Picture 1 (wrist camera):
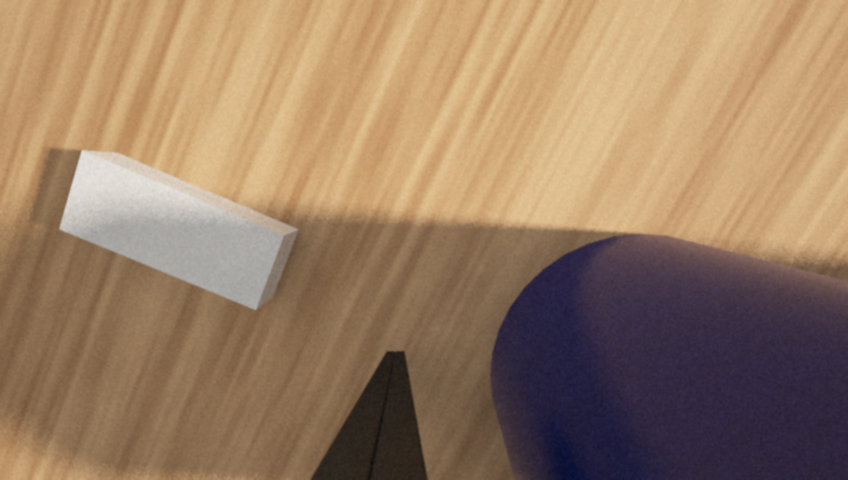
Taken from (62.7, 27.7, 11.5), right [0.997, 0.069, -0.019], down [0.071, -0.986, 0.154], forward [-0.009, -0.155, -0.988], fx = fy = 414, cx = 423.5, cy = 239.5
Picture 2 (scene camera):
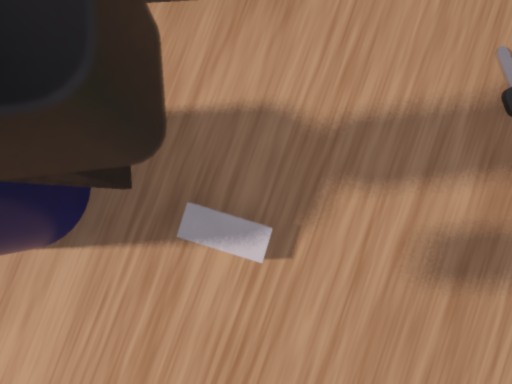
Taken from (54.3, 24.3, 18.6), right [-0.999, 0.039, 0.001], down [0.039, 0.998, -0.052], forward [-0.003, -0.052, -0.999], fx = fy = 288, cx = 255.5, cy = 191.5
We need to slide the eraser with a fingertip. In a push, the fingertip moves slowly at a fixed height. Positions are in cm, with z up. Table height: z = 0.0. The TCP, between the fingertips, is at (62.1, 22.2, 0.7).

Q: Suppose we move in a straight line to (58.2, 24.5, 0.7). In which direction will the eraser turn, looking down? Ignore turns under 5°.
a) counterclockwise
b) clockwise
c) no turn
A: c

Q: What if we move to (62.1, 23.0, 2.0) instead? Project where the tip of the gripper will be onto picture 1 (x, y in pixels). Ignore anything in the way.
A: (394, 365)

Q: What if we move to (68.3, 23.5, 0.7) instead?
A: (625, 344)

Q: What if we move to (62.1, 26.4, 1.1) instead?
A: (405, 223)

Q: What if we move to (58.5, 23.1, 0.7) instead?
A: (268, 332)
